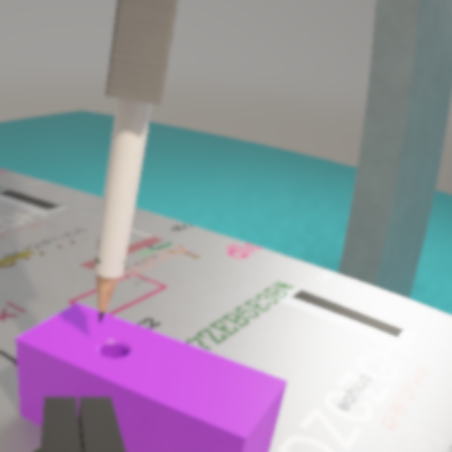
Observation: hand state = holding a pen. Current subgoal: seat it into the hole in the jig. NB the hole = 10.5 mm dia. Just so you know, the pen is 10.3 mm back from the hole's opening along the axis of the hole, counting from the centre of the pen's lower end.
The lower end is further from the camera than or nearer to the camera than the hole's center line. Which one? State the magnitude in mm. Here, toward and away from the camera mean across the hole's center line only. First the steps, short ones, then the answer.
Lower end at (100, 322), hole at (114, 348)
Gap along the axis ≈ 10.3 mm
Pushed straight in, it lands at (99, 347)
Its miss has a component of 0.9 px further from the camera
Scale that way ≈ 1.48 px/mm
Offset = 0.9 / 1.48 = 0.6 mm
Answer: 0.6 mm further

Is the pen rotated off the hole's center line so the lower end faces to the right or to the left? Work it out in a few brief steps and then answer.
Lower end at (100, 322)
50 mm back along its center line: (120, 191)
If it were straight, that would be at (103, 183)
The difference has a component of 17.0 px to the right
At about 3.24 px/mm, that's 17.0 / 3.24 = 5.2 mm
Its top leans asin(5.2 / 50) = 6° that way, so its lower end points to the left
Answer: Left

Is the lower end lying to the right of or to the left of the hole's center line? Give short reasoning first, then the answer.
Lower end at (100, 322), hole at (114, 348)
Gap along the axis ≈ 10.3 mm
Pushed straight in, it lands at (99, 347)
Its miss has a component of 14.8 px to the left
Scale that way ≈ 2.79 px/mm
Offset = 14.8 / 2.79 = 5.3 mm
Answer: Left

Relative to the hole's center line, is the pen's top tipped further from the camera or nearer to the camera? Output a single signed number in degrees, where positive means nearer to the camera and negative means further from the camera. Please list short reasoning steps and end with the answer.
If it were straight, the pen would be seen about 61° from end-on
It's seen about 54° from end-on
Its top leans 61 - 54 = 7° nearer to the camera, so its lower end points further from the camera
Answer: 7
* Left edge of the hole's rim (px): (99, 348)
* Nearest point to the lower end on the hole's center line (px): (115, 323)
